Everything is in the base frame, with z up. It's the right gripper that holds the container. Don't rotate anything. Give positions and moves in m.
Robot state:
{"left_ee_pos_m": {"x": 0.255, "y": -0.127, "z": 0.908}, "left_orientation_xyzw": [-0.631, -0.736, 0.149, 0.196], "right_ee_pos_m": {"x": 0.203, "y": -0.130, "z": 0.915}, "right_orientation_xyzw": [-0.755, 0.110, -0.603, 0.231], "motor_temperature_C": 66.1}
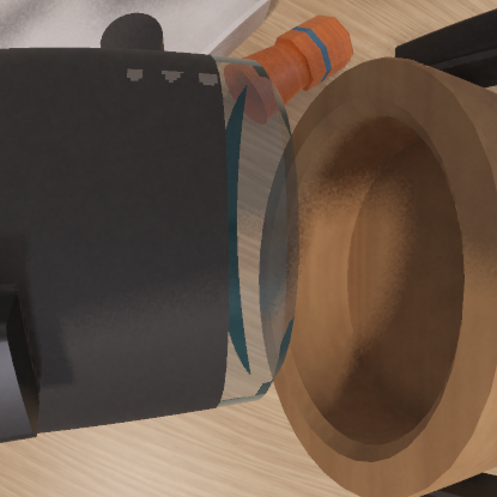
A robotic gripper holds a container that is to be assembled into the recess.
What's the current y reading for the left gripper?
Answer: -0.127 m
